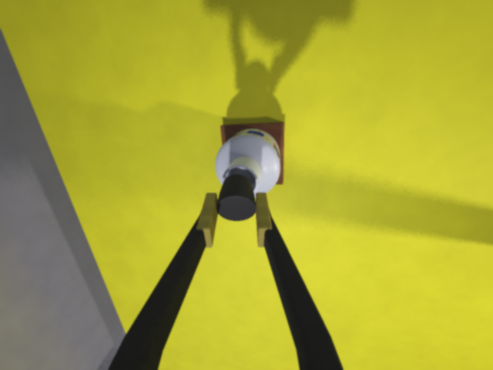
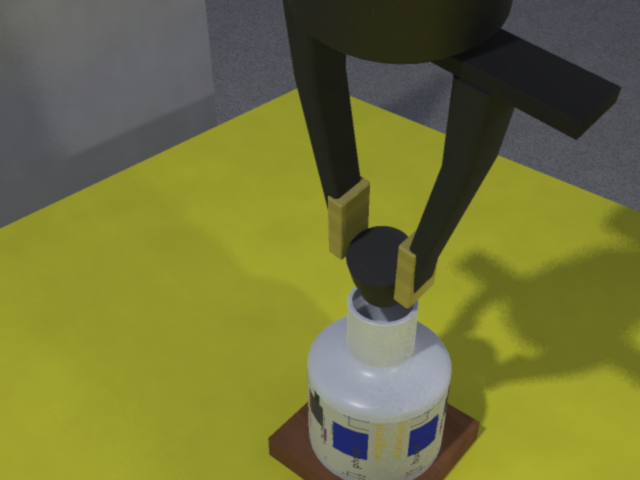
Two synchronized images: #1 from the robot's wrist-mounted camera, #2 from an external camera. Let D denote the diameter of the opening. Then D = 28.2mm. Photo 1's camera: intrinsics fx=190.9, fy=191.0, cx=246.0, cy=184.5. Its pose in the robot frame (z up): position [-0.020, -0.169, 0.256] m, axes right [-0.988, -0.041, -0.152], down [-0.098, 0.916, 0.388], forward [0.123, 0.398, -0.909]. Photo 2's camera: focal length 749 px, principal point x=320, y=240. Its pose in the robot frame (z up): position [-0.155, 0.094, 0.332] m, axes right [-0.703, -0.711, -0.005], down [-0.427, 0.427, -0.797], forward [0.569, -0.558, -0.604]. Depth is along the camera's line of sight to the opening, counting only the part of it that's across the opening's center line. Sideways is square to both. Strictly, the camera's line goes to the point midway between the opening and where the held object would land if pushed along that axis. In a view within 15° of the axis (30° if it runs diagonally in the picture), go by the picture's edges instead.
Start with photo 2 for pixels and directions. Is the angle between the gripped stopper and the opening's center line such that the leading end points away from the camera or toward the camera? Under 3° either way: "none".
Away
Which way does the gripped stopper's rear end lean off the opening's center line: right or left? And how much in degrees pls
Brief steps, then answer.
Leading end at x=384, y=283
20 mm back along its center line: x=381, y=262
If it were straight, that would be at x=386, y=248
The difference has a component of 4.5 px left
At about 2.34 px/mm, that's 4.5 / 2.34 = 1.9 mm
Its rear end leans asin(1.9 / 20) = 5° that way, so its leading end points right
=> Left, 5°
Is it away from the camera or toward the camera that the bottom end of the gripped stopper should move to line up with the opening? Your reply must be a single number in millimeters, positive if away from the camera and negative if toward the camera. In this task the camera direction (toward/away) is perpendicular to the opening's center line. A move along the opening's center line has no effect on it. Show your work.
Photo 2: leading end at x=384, y=283, opening at x=383, y=300
Photo 1: leading end at x=237, y=185, opening at x=240, y=182
Let g be the gap along the axis, d the offset away from photo 2's camera, and s the offset to the right in photo 2
s ≈ 0.3 mm
In photo 2 it looks 7.5 mm out along the axis: 0.75 g + 0.66 d = 7.5
In photo 1 it looks -1.1 mm across the axis (right is positive): -0.88 d + 0.48 s = -1.1
Solving: g = 8.8 mm, d = 1.4 mm
=> -1.4
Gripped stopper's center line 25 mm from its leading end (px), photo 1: x=236, y=208
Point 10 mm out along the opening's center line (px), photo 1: x=237, y=187
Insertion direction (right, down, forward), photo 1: [0.15, -0.39, 0.91]
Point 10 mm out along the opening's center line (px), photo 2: x=384, y=283
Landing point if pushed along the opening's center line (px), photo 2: x=383, y=298
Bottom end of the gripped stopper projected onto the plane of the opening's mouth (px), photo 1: x=239, y=181
